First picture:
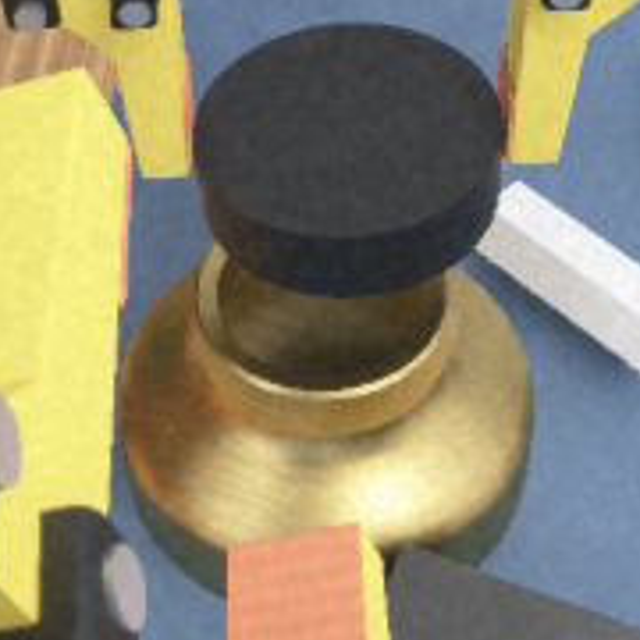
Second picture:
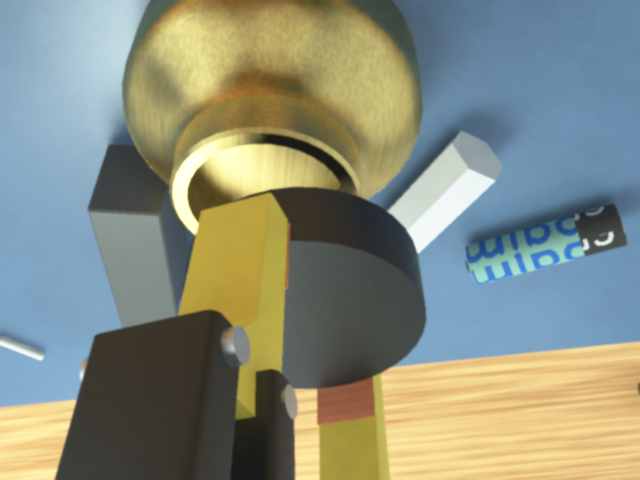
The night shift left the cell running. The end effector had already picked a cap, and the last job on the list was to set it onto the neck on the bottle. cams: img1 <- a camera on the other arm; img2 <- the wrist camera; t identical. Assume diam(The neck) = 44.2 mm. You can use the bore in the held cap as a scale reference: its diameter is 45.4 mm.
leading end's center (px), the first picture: [349, 185]
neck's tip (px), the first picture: [321, 289]
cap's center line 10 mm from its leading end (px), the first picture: [346, 142]
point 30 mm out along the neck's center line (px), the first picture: [319, 169]
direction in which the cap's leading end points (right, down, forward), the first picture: [0.11, 0.68, 0.72]
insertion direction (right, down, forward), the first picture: [0.06, 0.66, 0.75]
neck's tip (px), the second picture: [266, 203]
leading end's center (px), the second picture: [303, 270]
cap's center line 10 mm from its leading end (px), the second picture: [302, 308]
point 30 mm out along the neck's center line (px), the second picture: [256, 312]
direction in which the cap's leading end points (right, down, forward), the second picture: [0.00, -0.73, 0.69]
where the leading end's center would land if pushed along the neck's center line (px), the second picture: [305, 210]
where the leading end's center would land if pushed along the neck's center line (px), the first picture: [349, 254]

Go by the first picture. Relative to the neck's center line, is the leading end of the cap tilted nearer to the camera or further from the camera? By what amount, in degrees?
2° nearer

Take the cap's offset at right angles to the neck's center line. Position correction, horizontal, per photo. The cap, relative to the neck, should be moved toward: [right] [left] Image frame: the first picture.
Left

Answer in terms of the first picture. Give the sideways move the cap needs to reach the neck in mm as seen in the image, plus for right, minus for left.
-5 mm

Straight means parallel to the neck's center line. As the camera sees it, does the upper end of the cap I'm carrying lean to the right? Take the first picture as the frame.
No

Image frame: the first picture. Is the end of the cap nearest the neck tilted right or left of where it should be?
right

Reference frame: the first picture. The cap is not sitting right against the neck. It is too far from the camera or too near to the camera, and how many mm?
Too far from the camera, by 8 mm.

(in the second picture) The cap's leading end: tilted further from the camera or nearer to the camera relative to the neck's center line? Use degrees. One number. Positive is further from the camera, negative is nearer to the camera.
3
